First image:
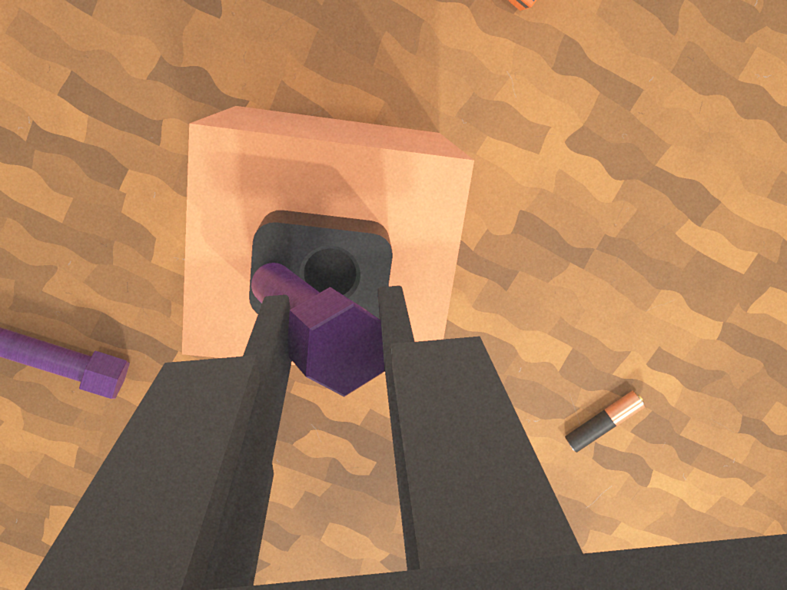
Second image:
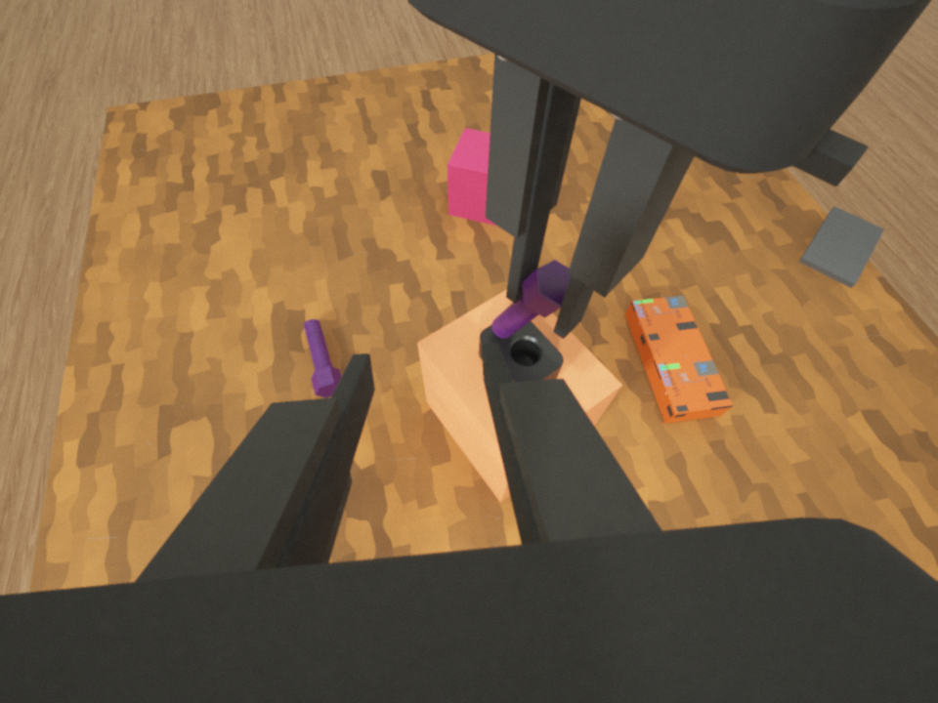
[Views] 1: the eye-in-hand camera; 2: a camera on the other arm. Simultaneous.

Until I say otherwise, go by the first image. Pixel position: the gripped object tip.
(272, 283)
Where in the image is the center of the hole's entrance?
(330, 275)
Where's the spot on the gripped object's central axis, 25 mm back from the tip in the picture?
(296, 305)
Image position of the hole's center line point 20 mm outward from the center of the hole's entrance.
(328, 296)
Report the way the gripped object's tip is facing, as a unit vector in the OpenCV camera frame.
[-0.43, -0.25, 0.87]
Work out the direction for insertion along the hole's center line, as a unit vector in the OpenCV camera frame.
[-0.06, -0.33, 0.94]
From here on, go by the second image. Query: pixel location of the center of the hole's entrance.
(525, 350)
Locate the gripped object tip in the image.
(502, 327)
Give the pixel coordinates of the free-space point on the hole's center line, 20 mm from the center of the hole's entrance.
(530, 331)
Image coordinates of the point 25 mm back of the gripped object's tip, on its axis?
(521, 312)
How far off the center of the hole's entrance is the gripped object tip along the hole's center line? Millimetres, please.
5.2 mm
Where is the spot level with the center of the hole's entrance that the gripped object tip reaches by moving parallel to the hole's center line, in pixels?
(502, 331)
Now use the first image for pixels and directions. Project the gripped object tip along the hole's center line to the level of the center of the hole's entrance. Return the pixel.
(274, 278)
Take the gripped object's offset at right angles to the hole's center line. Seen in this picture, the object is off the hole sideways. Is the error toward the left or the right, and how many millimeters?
Toward the left, 16.8 mm
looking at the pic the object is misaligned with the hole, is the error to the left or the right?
to the left
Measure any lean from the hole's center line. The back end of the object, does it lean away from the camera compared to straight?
No
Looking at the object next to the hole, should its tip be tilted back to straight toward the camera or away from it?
Its tip should be tilted back toward the camera.
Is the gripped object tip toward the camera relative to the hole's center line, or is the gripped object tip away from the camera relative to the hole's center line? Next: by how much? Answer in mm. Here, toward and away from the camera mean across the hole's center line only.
5.1 mm away
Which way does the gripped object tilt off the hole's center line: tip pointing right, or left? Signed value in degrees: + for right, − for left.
-20
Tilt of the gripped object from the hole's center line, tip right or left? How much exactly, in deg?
20° left
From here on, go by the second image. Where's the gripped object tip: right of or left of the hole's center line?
Left
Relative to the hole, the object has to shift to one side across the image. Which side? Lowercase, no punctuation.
right
